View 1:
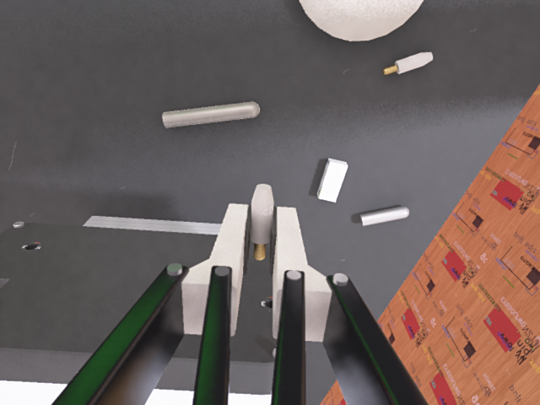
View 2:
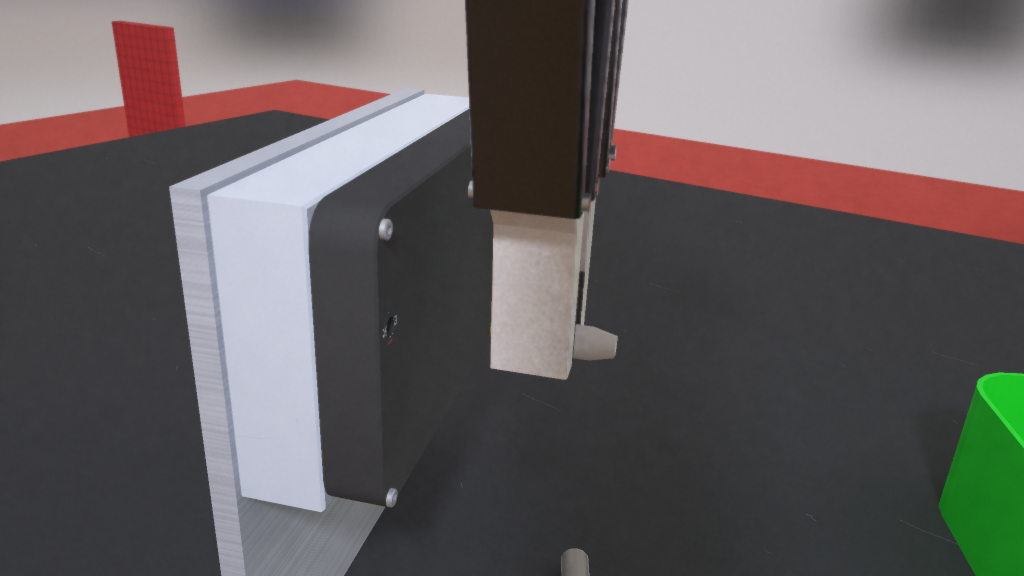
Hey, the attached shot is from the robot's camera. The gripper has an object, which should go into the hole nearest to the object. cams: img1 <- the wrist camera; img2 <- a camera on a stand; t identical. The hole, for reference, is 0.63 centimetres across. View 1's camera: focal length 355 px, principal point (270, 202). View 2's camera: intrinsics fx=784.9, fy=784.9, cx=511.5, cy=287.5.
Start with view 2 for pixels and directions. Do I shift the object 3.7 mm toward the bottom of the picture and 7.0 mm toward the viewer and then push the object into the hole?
Yes. It's already straight, so go ahead.
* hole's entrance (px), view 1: (271, 303)
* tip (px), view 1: (259, 257)
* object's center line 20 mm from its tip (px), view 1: (261, 221)
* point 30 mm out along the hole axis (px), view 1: (275, 255)
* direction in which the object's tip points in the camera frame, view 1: [-0.07, 0.89, 0.44]
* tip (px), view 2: (489, 328)
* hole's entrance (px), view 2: (390, 327)
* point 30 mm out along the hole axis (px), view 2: (489, 341)
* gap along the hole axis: 28.0 mm
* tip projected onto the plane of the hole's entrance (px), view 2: (399, 315)
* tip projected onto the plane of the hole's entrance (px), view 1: (256, 303)

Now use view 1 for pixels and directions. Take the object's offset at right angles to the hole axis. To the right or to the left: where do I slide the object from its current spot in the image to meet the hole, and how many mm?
To the right, 7.9 mm

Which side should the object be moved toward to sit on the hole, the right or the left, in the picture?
right
